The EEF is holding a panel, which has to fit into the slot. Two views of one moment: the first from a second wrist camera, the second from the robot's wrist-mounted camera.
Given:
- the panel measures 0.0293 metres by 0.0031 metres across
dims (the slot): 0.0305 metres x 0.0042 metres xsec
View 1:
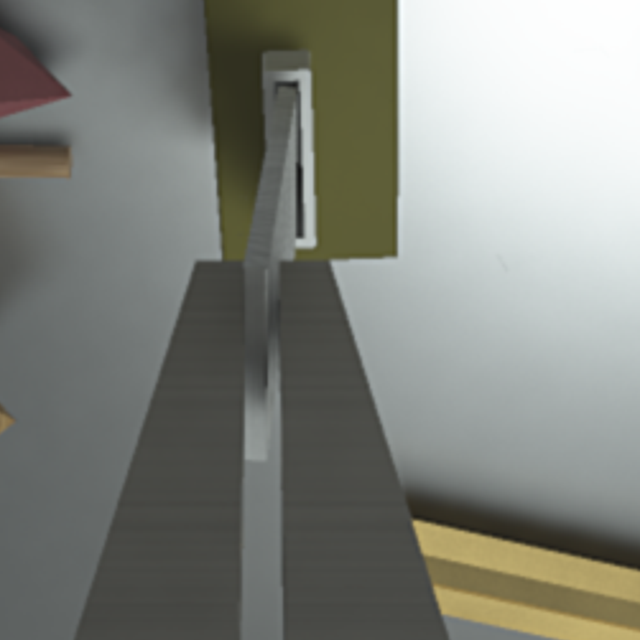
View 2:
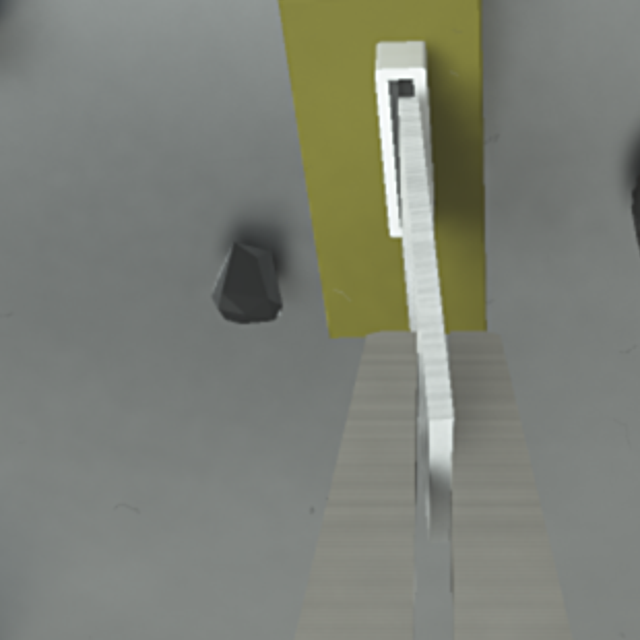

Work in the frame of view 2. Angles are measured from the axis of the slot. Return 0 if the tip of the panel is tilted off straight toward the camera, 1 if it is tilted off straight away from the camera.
0
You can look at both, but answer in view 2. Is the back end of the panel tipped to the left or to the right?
right
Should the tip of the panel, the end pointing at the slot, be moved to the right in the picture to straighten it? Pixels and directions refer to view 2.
Yes
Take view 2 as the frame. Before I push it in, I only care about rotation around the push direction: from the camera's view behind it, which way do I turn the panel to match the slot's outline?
Counterclockwise
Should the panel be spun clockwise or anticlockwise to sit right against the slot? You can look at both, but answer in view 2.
anticlockwise
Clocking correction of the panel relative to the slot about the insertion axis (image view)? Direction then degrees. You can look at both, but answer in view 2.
CCW 3 deg
